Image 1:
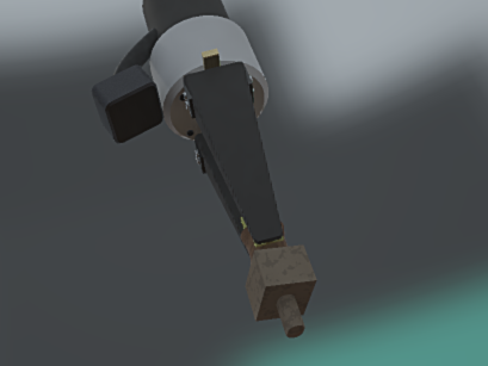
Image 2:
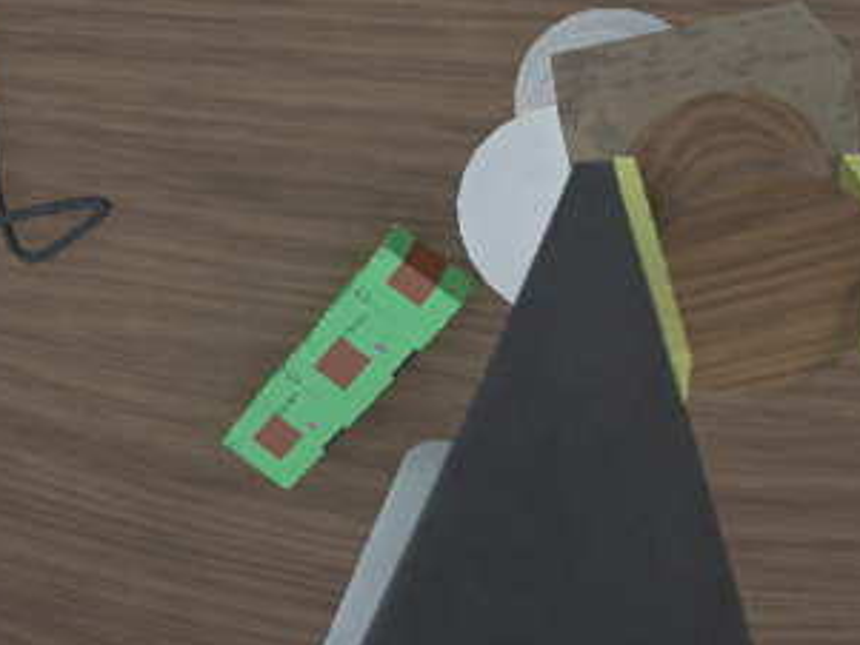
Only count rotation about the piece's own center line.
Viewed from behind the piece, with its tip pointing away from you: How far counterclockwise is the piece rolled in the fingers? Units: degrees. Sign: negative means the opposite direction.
12.8
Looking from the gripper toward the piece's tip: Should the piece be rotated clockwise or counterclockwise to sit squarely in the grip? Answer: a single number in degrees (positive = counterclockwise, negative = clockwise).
-12.8
